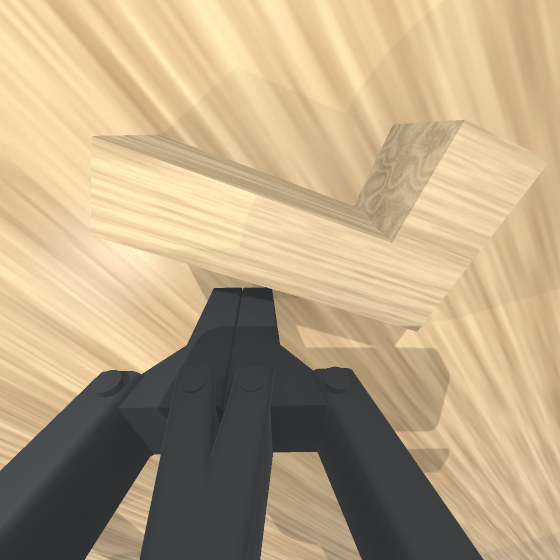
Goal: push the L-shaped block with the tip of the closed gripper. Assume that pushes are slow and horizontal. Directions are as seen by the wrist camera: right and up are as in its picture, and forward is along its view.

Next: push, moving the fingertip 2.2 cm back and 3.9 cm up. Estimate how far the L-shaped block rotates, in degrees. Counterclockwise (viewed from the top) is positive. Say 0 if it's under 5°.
-40

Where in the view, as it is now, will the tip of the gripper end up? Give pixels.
[234, 147]

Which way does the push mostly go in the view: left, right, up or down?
up

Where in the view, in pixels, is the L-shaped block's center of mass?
[315, 220]
